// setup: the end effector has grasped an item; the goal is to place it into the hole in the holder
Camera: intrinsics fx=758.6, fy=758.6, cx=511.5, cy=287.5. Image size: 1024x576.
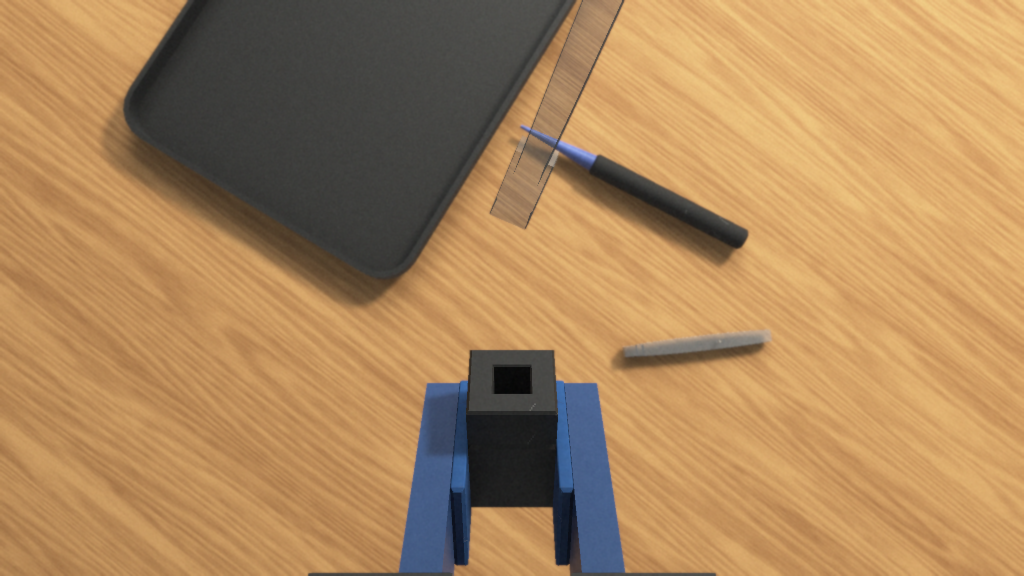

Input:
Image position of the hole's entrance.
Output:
(511, 379)
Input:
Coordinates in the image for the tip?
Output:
(510, 213)
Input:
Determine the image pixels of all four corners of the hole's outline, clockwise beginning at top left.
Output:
(494, 365), (529, 365), (530, 392), (493, 392)
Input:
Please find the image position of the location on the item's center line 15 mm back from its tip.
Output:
(558, 104)
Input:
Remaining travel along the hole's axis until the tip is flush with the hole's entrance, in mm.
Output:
29.3 mm
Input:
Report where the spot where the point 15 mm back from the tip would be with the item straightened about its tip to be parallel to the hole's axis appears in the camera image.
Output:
(510, 100)
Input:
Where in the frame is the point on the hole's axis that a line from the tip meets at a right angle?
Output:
(511, 213)
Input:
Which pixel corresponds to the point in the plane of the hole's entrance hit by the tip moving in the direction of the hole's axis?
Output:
(510, 379)
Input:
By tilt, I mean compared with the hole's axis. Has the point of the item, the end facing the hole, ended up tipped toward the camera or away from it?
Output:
Toward the camera
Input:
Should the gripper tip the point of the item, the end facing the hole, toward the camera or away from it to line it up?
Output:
Away from it
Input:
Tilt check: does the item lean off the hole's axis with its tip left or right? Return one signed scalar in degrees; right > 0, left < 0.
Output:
-21
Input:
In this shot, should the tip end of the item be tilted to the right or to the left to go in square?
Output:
It should be tilted to the right.
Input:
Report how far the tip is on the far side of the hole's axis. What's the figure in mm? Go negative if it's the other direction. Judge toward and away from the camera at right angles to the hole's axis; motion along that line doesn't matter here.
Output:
0.0
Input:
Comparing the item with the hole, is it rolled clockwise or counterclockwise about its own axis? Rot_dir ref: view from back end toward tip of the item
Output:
Clockwise
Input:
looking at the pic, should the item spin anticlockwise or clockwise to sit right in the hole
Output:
anticlockwise
